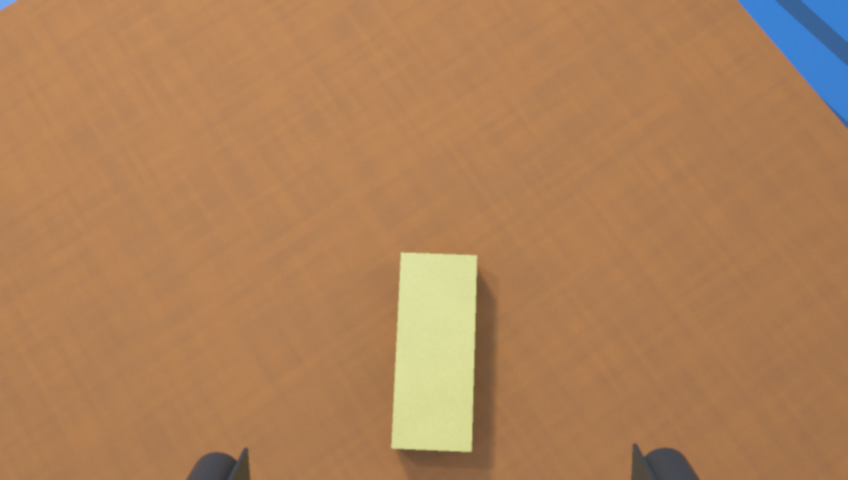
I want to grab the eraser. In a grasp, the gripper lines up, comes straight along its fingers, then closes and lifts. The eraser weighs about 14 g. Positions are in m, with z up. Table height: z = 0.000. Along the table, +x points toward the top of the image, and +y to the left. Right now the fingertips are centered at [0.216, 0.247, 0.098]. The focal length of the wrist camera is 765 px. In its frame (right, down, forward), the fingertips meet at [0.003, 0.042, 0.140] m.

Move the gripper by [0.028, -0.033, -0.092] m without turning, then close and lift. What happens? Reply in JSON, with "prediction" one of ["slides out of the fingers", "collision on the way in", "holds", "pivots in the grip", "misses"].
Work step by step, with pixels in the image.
Open fingertips: [432, 353] and [659, 350]
Their height above the table: 0.005 m
Way in: a finger hits the eraser at [430, 381].
Answer: {"prediction": "collision on the way in"}

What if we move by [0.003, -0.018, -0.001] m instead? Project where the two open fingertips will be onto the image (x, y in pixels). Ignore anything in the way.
[348, 457] and [727, 453]

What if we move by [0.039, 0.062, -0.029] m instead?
[22, 289] and [321, 285]
